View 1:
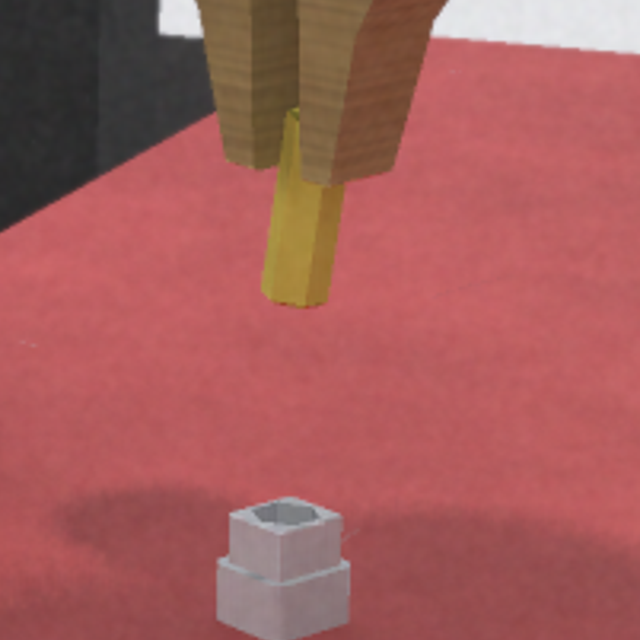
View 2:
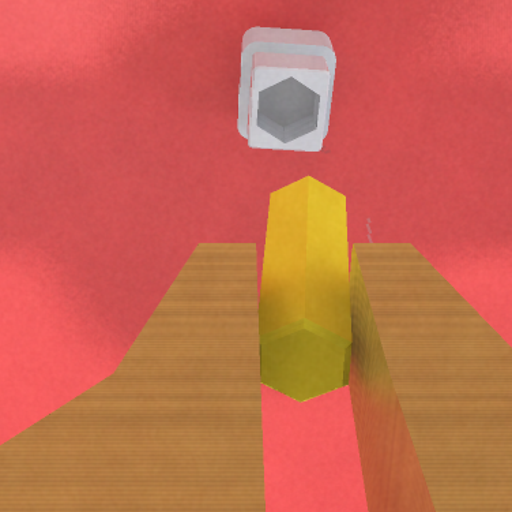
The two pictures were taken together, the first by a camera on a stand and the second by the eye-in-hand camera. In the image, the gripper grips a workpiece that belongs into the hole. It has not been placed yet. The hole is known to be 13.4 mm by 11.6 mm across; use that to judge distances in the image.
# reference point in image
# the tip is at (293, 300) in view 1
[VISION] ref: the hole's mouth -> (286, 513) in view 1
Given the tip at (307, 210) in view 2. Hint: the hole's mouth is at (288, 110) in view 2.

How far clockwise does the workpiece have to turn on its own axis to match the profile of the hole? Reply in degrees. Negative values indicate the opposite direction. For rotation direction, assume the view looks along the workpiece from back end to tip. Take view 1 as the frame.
4
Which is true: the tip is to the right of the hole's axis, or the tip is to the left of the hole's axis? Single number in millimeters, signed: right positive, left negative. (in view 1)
-0.1
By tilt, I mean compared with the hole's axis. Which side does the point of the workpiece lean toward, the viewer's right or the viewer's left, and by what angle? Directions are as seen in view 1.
The viewer's left, 6°
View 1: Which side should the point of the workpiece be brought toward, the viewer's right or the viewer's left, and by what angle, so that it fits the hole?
The viewer's right, 6°
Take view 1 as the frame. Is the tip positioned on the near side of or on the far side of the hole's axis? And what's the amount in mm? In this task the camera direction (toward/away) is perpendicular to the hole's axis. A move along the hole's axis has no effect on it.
1.3 mm to the far side
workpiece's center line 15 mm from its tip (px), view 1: (305, 221)
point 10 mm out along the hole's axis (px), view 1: (287, 463)
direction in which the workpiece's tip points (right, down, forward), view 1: [-0.09, 0.93, 0.35]
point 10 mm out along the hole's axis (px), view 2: (290, 129)
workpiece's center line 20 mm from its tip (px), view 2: (304, 289)
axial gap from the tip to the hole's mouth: 41.0 mm
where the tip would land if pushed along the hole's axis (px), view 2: (293, 115)
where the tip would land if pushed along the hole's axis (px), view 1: (285, 511)
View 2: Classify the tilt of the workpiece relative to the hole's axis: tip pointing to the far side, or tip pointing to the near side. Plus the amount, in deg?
3 degrees to the near side
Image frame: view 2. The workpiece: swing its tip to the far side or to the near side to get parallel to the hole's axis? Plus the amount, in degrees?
3 degrees to the far side
